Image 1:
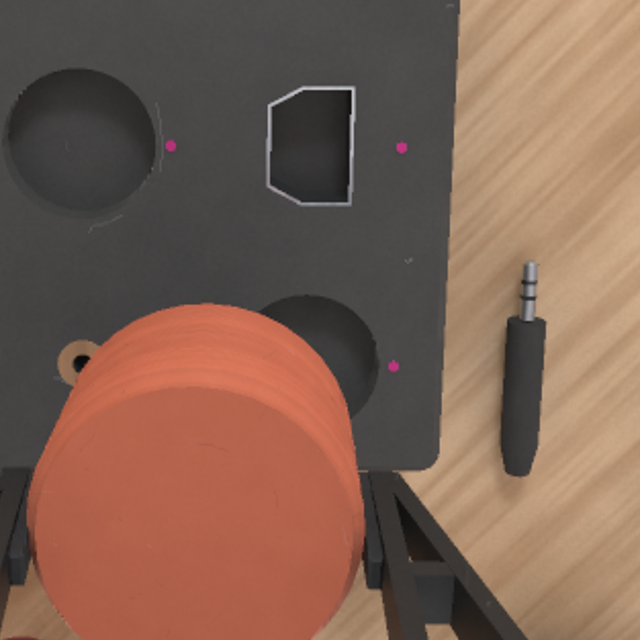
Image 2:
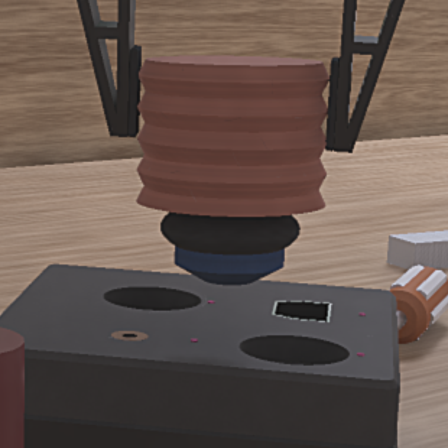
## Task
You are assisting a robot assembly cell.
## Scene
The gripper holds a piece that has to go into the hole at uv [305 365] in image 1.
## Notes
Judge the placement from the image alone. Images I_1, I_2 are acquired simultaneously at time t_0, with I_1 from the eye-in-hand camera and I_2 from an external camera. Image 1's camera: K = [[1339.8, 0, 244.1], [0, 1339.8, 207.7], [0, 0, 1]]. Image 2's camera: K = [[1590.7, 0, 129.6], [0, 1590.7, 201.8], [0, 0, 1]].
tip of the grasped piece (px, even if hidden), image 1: (212, 403)
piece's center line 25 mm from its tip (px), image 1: (205, 454)
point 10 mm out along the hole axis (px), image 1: (308, 383)
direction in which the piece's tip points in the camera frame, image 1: [0.02, -0.19, 0.98]
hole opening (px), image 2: (294, 349)
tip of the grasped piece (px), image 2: (228, 280)
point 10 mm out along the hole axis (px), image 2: (296, 312)
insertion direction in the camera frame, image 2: [-0.05, 0.98, 0.18]
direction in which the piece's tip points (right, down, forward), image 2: [-0.02, 0.99, 0.14]
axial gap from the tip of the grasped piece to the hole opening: 17.4 mm
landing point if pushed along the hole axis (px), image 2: (224, 345)
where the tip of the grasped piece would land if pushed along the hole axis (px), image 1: (213, 371)
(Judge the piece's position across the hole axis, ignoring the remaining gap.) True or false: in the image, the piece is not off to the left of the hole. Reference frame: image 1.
False
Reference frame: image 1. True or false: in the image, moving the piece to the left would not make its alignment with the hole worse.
False
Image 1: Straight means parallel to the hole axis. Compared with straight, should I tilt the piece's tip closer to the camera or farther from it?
Closer to the camera.
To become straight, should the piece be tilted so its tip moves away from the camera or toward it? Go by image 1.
It should be tilted so its tip moves toward the camera.
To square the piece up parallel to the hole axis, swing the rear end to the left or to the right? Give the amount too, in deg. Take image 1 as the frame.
2 degrees right
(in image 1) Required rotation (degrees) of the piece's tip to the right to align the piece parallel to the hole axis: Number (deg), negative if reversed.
-2
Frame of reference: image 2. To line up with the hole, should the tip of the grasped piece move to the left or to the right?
right
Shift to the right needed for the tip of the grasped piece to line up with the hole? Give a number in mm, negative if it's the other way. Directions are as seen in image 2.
18.1
